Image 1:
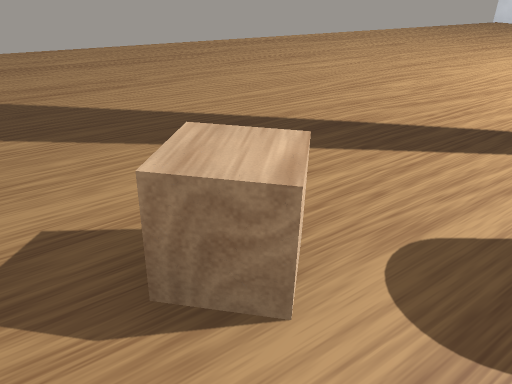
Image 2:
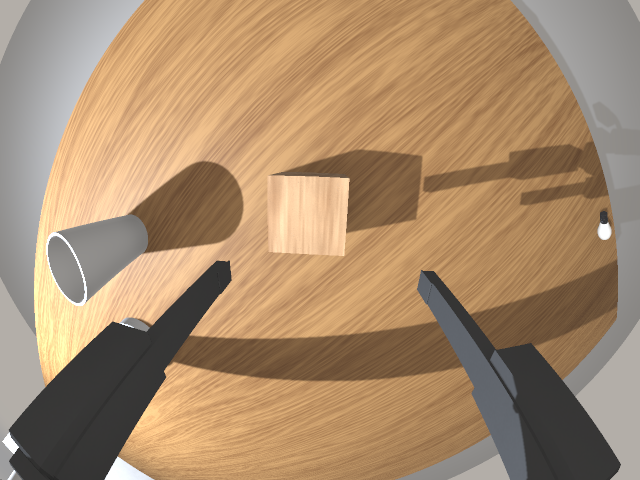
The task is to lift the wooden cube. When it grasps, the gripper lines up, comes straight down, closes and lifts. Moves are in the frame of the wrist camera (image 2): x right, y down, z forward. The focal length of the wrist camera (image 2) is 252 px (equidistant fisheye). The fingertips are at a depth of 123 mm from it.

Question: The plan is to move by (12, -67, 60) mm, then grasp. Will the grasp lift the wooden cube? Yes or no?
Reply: No

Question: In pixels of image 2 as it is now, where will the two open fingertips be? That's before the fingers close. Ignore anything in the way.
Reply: (274, 172) and (401, 178)
